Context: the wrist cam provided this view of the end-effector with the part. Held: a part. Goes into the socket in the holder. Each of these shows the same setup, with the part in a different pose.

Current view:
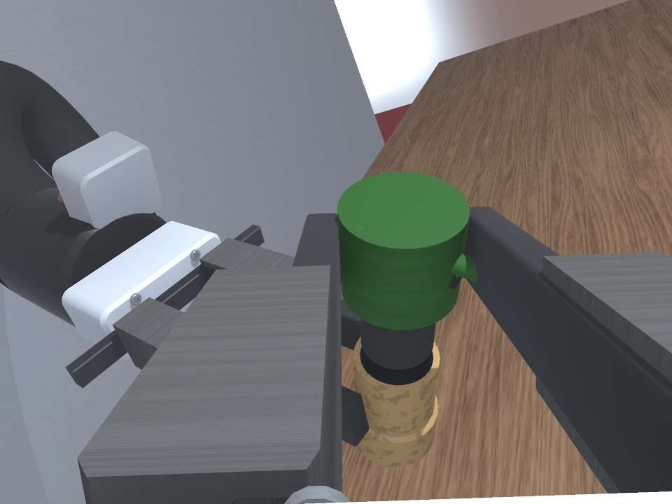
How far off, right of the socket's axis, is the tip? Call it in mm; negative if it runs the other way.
0.0

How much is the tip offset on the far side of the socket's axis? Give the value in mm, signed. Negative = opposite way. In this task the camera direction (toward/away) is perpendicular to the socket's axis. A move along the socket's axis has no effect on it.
0.0

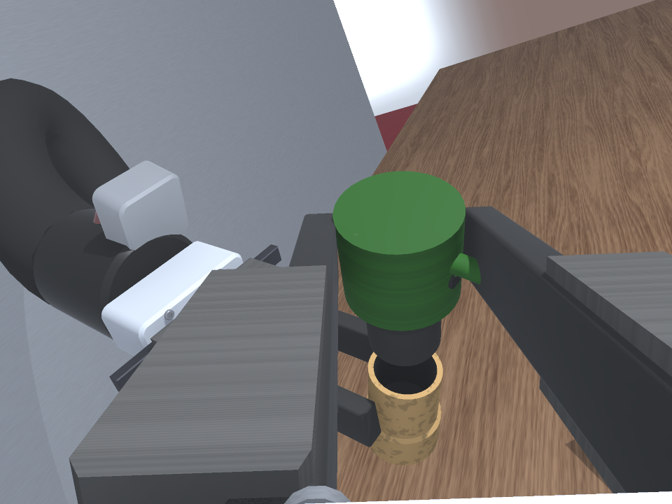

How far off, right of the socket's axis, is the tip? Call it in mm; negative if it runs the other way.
-0.9

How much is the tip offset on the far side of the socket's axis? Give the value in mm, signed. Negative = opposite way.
-12.6

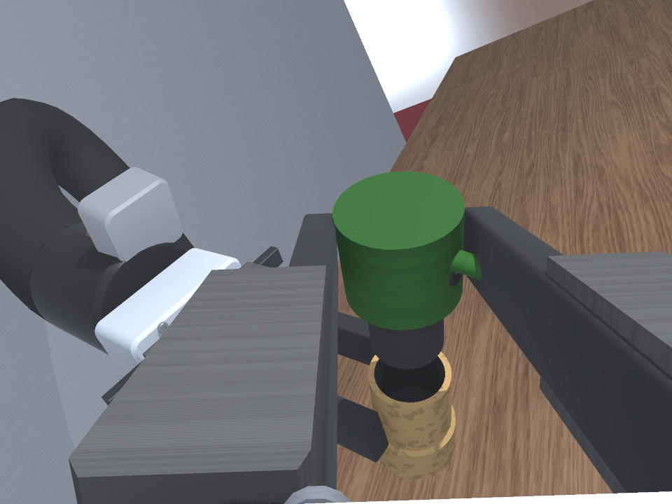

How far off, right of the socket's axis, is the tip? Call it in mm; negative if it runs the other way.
0.0

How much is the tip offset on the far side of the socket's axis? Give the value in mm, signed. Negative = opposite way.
-0.2

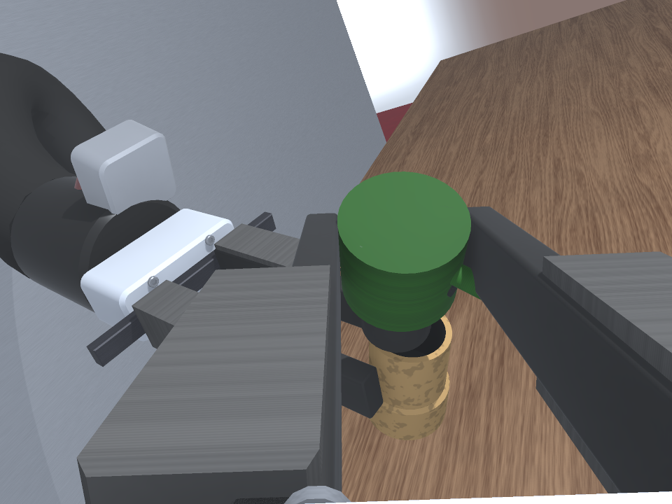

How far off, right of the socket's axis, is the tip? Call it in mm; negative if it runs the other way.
-4.7

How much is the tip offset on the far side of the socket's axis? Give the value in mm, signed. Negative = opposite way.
-2.1

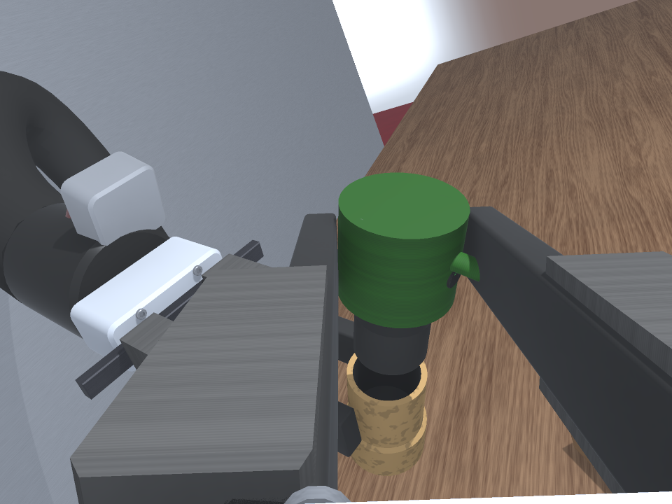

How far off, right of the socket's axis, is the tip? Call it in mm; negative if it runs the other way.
0.7

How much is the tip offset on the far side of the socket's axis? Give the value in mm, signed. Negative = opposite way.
-6.9

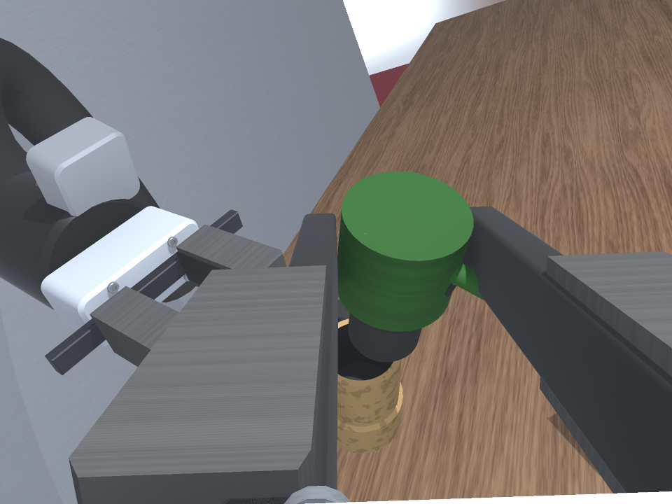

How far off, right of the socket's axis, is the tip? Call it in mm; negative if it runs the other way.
7.2

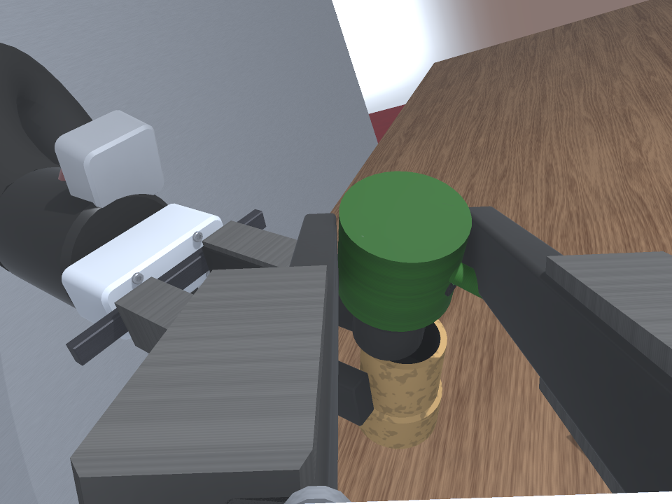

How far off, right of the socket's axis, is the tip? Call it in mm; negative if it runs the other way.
-5.1

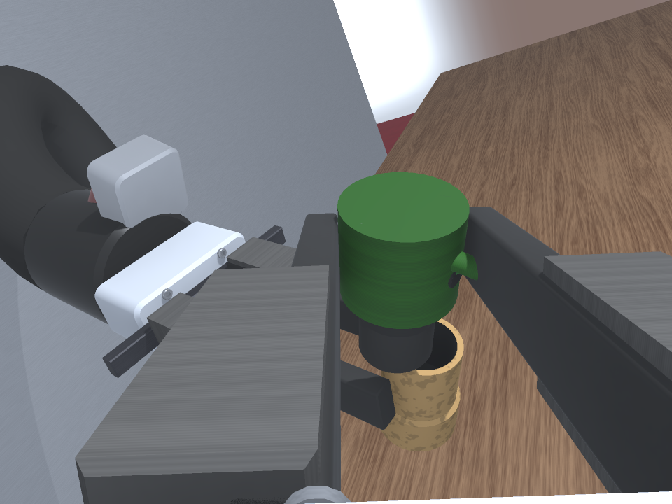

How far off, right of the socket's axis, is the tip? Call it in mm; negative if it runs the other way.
-8.5

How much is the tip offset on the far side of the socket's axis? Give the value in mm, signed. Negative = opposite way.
-13.3
